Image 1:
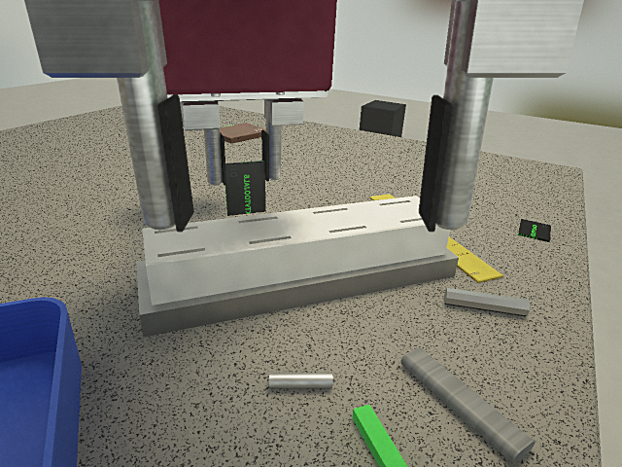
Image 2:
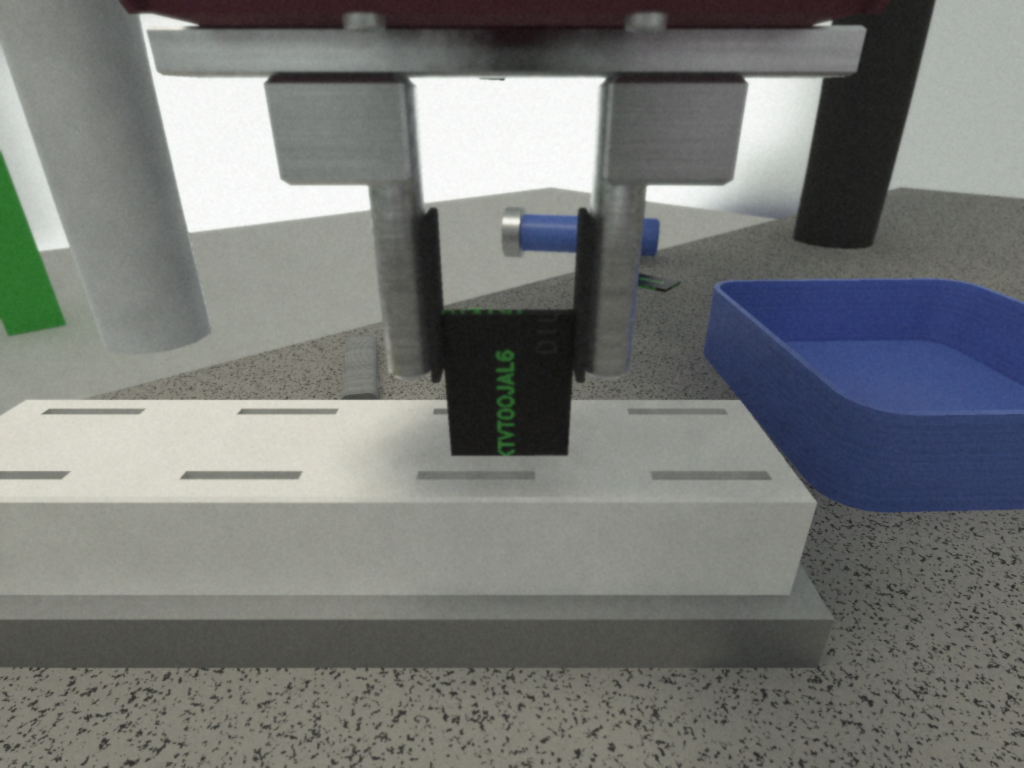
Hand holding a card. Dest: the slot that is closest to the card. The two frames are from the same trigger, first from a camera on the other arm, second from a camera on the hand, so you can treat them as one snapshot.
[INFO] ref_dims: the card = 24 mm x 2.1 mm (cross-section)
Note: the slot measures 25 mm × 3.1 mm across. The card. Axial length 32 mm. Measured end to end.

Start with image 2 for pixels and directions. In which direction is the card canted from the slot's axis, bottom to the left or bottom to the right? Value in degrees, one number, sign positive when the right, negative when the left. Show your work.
Bottom at (509, 453)
30 mm back along its center line: (508, 321)
If it were straight, that would be at (509, 315)
The difference has a component of 1.4 px to the left
At about 5.52 px/mm, that's 1.4 / 5.52 = 0.3 mm
Its upper end leans asin(0.3 / 30) = 1° that way, so its bottom points to the right
Answer: 1
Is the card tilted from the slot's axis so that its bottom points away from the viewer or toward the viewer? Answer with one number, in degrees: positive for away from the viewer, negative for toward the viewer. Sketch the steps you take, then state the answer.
Bottom at (509, 453)
30 mm back along its center line: (508, 321)
If it were straight, that would be at (509, 315)
The difference has a component of 5.2 px toward the viewer
At about 1.9 px/mm, that's 5.2 / 1.9 = 2.7 mm
Its upper end leans asin(2.7 / 30) = 5° that way, so its bottom points away from the viewer
Answer: 5
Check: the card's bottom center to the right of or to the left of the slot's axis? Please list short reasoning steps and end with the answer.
Bottom at (509, 453), slot at (475, 475)
Gap along the axis ≈ 5.4 mm
Pushed straight in, it lands at (509, 474)
Its miss has a component of 33.9 px to the right
Scale that way ≈ 4.74 px/mm
Offset = 33.9 / 4.74 = 7.2 mm
Answer: Right
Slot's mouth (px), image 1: (258, 219)
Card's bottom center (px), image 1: (246, 213)
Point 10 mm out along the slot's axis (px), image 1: (257, 205)
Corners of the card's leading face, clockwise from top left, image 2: (452, 450), (567, 450), (568, 456), (451, 456)
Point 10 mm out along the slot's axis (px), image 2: (474, 434)
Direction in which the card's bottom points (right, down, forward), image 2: [0.00, 0.85, 0.53]
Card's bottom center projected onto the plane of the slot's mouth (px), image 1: (246, 221)
